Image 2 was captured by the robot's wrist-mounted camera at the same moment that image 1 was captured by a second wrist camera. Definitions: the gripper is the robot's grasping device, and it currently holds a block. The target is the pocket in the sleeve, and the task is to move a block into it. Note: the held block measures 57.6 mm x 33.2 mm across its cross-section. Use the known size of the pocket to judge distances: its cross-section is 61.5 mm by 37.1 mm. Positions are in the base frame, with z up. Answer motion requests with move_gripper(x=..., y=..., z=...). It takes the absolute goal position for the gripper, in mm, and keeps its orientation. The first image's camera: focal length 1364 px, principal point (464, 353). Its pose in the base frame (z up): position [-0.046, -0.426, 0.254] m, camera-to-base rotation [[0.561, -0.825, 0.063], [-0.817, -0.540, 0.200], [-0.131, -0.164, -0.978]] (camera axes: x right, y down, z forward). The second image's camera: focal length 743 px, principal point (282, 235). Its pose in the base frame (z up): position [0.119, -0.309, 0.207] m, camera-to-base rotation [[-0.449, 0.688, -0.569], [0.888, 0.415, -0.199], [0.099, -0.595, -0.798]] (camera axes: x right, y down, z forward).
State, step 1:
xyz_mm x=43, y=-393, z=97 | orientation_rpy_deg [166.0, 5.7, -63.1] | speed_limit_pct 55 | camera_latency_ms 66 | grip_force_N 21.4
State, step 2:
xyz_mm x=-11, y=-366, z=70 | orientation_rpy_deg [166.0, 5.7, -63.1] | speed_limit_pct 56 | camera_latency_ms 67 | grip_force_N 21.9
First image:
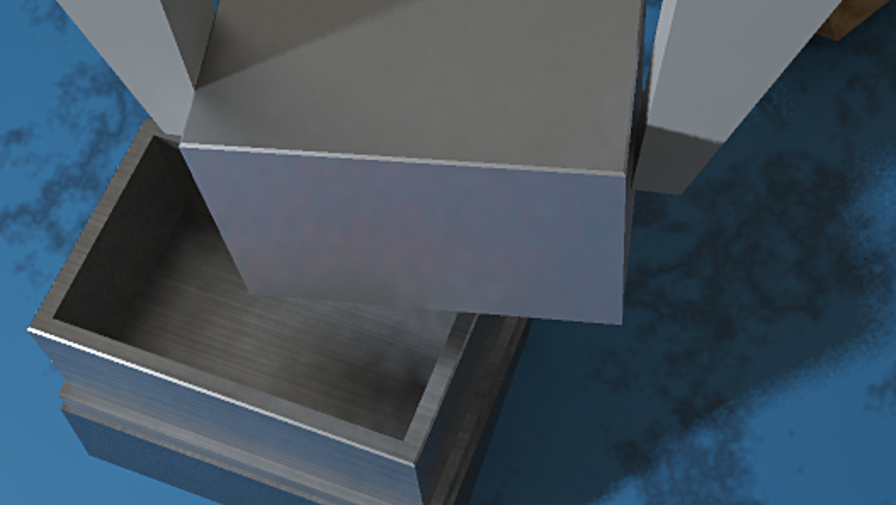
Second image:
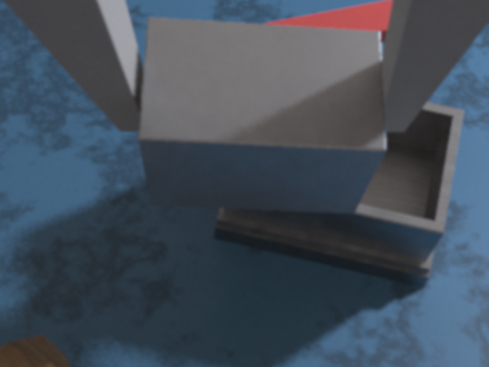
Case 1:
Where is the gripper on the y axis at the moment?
-366

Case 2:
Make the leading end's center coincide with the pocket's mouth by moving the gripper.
move_gripper(x=-35, y=-346, z=65)

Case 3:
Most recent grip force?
21.9 N

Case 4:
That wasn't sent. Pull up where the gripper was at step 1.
x=43, y=-393, z=97
